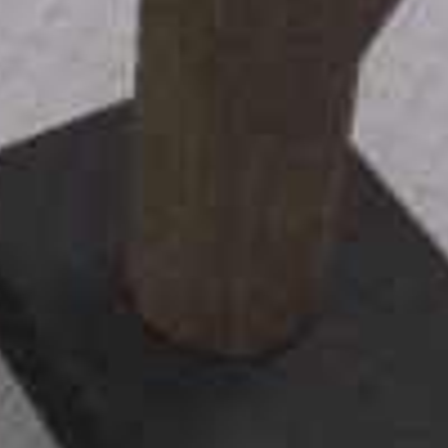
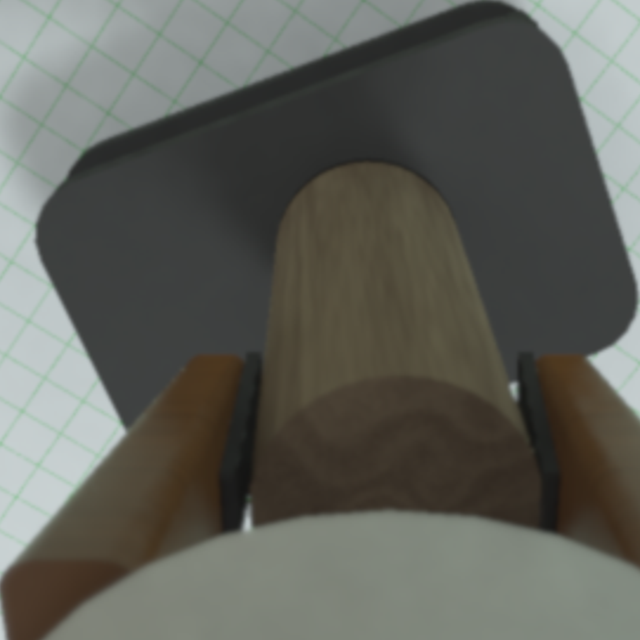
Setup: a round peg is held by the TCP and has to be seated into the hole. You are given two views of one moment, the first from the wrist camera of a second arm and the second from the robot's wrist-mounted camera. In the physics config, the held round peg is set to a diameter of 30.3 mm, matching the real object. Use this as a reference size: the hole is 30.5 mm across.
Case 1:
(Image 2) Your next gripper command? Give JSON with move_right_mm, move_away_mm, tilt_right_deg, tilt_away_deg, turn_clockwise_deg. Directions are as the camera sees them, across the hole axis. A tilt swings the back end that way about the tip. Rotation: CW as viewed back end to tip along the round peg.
{"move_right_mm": 0.1, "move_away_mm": 0.0, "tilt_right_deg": 0, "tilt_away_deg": 0, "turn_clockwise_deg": 0}
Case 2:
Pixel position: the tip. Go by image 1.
[227, 274]
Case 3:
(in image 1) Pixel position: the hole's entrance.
[226, 282]
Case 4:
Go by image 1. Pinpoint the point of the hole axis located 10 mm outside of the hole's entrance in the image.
[230, 240]
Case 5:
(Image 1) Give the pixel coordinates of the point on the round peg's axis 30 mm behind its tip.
[239, 142]
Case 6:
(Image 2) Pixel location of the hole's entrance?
[367, 247]
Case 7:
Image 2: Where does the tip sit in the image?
[367, 250]
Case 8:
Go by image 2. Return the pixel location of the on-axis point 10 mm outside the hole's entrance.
[370, 266]
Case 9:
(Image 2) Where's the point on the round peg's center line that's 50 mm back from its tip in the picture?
[381, 373]
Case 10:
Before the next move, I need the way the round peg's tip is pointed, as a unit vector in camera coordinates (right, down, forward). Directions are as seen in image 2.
[-0.05, -0.35, 0.94]
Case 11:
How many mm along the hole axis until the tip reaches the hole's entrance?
2.0 mm
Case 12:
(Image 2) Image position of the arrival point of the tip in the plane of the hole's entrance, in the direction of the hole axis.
[367, 247]
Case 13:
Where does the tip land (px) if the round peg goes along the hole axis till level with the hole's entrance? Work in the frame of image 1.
[226, 282]
